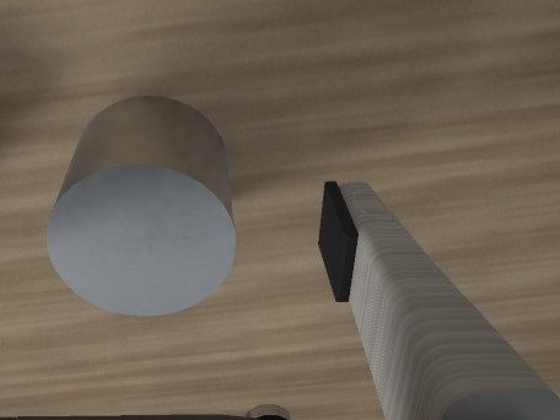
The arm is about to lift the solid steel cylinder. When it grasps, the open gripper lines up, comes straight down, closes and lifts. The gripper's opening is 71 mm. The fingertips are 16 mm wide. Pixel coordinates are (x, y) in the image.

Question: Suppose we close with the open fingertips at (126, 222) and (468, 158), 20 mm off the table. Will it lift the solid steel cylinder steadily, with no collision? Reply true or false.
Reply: false
